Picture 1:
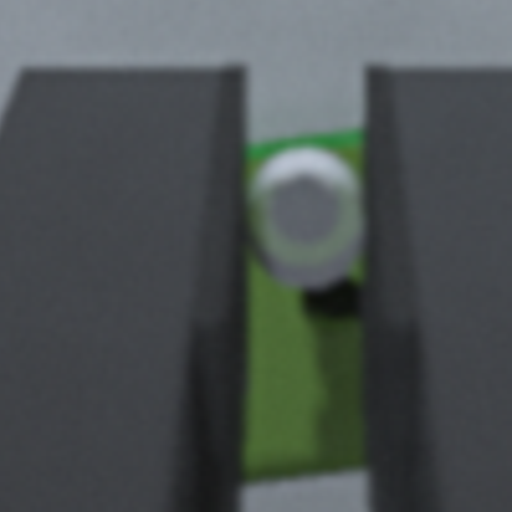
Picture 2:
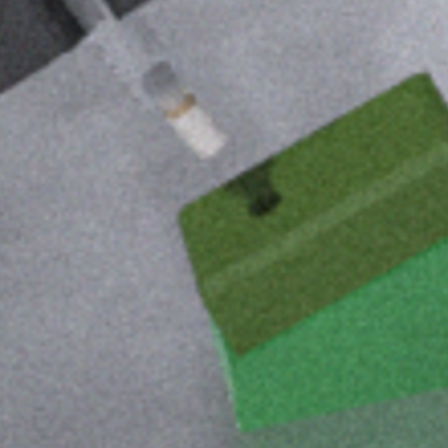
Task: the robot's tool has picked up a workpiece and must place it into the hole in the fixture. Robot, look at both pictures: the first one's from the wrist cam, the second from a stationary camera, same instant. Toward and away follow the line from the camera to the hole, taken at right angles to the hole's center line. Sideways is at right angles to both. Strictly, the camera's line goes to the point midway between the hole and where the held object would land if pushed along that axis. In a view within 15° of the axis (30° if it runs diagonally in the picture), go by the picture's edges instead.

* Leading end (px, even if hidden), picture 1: (305, 198)
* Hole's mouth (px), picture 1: (332, 301)
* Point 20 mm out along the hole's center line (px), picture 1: (309, 325)
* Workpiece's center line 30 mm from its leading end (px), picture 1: (305, 222)
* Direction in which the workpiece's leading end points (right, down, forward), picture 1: [0.00, 0.02, 1.00]
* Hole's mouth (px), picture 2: (265, 205)
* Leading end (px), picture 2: (212, 146)
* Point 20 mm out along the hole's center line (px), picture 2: (204, 108)
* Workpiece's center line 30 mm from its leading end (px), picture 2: (97, 3)
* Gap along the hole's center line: 19 mm
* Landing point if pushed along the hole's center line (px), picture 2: (269, 237)
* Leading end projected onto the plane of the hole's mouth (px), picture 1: (326, 188)
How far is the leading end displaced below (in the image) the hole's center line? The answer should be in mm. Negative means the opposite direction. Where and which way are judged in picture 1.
-10
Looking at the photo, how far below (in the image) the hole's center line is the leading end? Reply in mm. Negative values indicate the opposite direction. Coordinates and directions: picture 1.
-10
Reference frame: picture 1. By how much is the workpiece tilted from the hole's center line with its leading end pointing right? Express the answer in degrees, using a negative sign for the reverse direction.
-6
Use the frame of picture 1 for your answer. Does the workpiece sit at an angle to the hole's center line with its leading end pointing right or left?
Left
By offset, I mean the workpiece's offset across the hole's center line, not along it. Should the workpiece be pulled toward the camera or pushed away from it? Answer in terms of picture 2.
pushed
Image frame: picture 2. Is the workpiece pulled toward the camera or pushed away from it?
pulled
